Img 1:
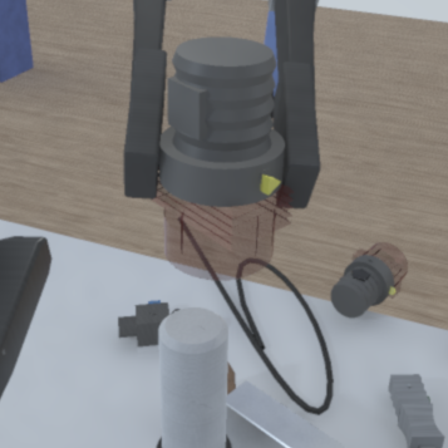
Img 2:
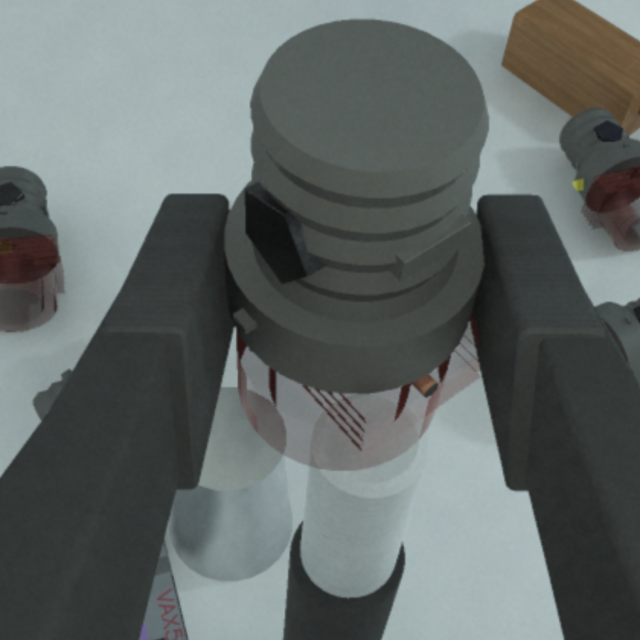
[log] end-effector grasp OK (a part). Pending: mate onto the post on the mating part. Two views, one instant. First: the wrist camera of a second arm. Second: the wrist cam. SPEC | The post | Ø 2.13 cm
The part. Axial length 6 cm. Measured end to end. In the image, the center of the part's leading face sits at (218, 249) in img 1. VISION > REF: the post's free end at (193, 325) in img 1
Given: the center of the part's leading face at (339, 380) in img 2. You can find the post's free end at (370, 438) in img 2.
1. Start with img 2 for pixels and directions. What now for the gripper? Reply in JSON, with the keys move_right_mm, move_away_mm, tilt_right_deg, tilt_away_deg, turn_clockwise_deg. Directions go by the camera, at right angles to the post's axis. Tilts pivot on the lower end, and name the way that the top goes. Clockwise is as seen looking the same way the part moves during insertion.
{"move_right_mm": 6.8, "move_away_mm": 4.6, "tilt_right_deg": 1, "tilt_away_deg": 0, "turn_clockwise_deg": 0}

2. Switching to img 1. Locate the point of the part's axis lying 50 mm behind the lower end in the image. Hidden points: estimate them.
(223, 86)

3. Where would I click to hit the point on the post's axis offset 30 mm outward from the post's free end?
(193, 241)

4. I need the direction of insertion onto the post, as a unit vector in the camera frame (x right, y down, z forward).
[-0.04, 0.88, 0.47]

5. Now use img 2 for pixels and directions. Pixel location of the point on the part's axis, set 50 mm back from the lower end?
(365, 153)

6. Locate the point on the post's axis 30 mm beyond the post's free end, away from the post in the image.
(389, 345)

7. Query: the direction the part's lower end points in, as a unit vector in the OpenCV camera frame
[-0.07, 0.60, 0.80]

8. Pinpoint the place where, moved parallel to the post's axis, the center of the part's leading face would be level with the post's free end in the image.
(329, 455)

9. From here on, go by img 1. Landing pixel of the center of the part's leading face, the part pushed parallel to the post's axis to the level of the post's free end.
(217, 317)

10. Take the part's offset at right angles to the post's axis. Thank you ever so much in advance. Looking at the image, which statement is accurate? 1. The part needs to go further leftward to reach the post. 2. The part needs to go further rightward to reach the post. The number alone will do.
1

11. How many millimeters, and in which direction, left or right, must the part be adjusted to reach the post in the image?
7.3 mm, left
